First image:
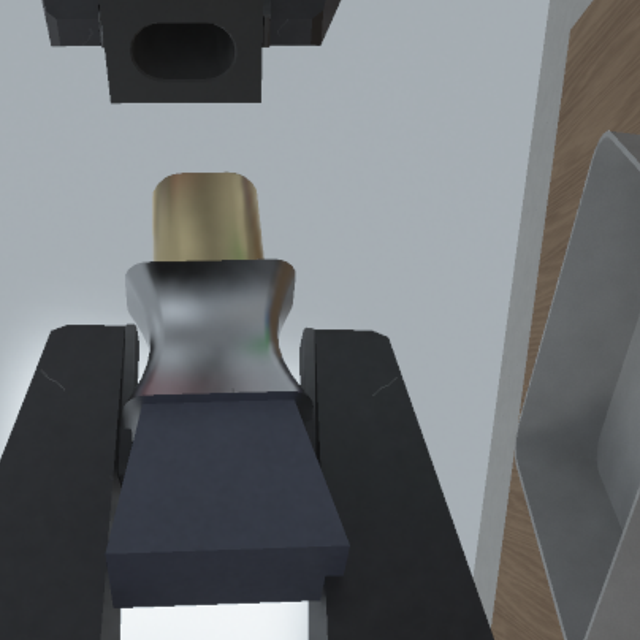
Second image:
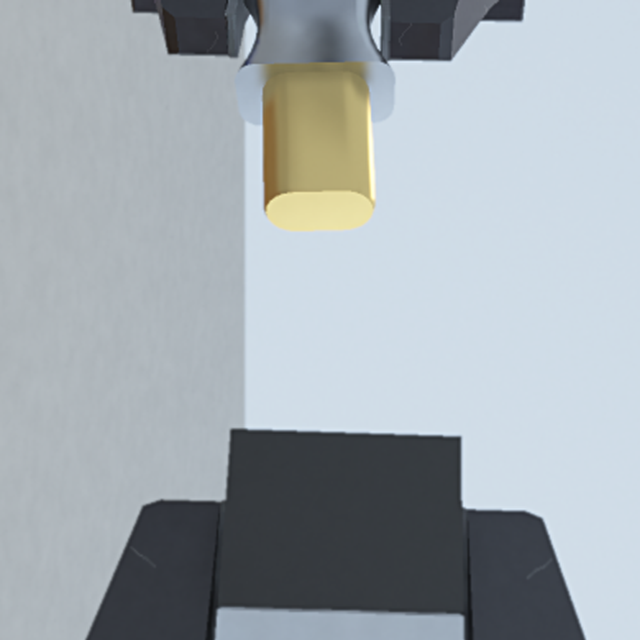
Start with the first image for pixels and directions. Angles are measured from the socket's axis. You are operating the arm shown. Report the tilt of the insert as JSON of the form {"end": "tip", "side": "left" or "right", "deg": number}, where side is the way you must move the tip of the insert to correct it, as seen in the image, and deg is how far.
{"end": "tip", "side": "right", "deg": 3}

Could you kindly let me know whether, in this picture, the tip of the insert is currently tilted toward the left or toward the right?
The tip is tilted toward the left.

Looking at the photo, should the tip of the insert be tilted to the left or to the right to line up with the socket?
To the right.

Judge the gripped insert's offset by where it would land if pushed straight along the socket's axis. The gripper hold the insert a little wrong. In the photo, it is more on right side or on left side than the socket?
Right side

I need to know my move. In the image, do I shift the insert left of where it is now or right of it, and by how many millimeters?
Left of it, 3.3 mm

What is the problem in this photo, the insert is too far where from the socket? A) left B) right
B

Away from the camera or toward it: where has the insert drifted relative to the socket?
Toward it

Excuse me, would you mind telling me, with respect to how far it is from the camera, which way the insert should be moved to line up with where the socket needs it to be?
Farther from the camera

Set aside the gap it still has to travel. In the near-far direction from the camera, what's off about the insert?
It's too near the camera.
